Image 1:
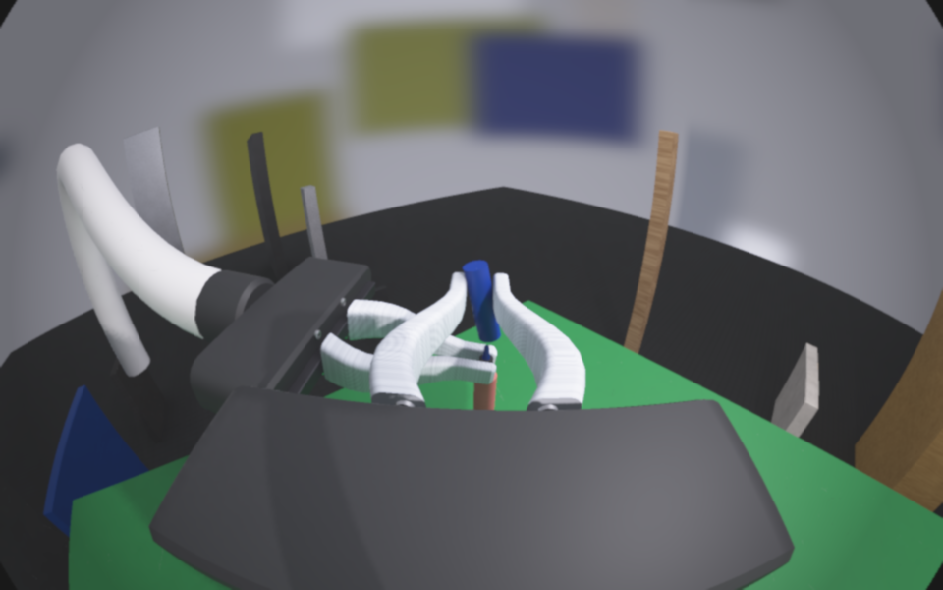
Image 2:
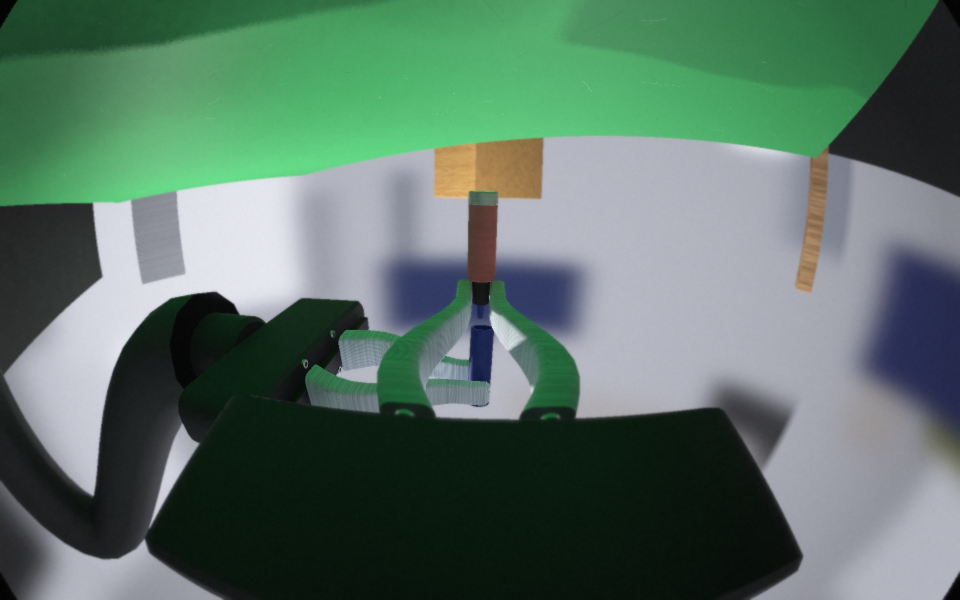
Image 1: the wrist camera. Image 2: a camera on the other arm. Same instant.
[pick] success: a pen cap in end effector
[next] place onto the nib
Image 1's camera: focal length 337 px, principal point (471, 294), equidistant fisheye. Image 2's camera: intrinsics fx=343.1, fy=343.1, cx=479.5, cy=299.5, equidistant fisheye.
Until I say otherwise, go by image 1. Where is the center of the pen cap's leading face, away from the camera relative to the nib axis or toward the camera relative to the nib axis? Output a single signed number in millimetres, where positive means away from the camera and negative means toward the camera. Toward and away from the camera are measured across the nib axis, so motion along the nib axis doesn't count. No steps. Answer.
+1.3
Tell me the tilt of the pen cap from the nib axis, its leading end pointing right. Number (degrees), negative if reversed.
+12
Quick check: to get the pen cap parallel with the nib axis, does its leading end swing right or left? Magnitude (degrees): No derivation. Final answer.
Left, 12°
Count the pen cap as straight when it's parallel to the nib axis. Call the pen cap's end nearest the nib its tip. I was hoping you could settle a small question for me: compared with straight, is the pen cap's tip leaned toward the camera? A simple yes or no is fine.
No
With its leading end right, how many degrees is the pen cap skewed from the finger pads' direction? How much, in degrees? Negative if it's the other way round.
+12
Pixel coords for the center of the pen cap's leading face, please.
(489, 336)
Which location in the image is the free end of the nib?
(486, 346)
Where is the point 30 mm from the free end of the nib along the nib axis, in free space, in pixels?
(489, 295)
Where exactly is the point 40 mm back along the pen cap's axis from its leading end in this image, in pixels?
(475, 266)
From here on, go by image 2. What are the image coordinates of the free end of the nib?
(480, 317)
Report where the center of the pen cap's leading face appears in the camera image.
(482, 327)
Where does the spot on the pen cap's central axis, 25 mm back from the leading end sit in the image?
(479, 375)
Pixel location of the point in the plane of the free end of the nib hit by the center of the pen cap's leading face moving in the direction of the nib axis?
(482, 316)
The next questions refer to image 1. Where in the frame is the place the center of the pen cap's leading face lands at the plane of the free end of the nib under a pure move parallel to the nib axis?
(489, 345)
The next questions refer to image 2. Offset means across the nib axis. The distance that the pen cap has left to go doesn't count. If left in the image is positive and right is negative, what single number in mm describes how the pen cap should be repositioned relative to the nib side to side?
+1.3 mm
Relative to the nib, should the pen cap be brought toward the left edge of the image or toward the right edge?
It should be brought toward the left edge.
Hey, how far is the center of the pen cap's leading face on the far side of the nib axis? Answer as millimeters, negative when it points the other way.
+1.3
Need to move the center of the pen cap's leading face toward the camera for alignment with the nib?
Yes
